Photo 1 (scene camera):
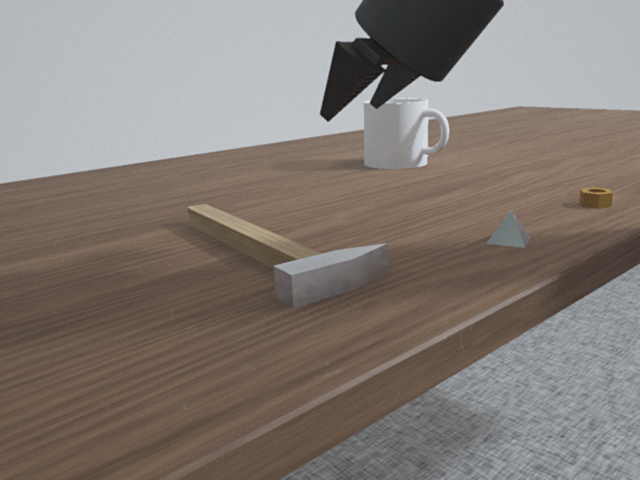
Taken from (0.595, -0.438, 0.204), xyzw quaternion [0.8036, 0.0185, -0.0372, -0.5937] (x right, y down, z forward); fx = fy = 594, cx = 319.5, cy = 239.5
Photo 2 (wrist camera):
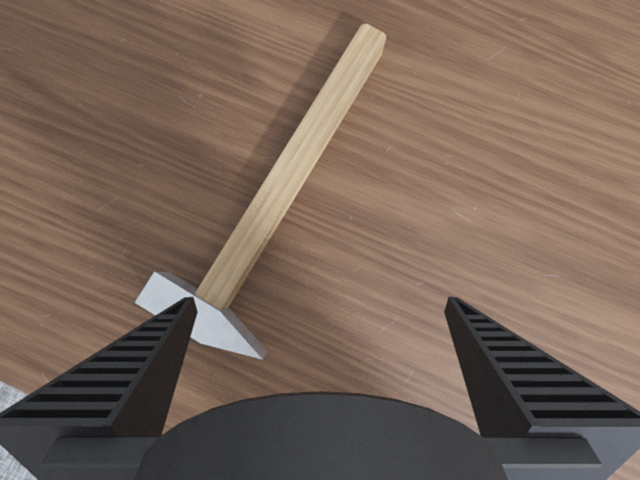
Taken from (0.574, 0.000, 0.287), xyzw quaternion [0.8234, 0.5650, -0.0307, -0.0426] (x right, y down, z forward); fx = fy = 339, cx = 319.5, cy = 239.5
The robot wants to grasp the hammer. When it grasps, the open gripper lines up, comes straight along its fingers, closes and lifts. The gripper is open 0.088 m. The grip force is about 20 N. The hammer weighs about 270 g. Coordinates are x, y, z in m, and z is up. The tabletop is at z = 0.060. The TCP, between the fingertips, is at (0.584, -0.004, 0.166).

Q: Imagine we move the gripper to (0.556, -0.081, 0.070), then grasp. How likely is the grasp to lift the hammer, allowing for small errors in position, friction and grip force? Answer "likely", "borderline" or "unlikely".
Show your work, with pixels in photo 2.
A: Open fingertips: (121, 295) and (260, 295)
Their height above the table: 0.010 m
Way in: clear.
The fingers overlap it by 0.017 m from their tips.
Width at the pads: 0.060 m
Once gripped, the pads press on it about 15° from head-on.
Weight: about 270 g
Center of mass: (212, 291)
The pads can hold that.
Answer: likely

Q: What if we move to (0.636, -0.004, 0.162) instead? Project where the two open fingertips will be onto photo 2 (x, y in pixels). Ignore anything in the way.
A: (248, 444) and (500, 444)

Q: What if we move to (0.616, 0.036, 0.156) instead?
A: (331, 345) and (565, 345)
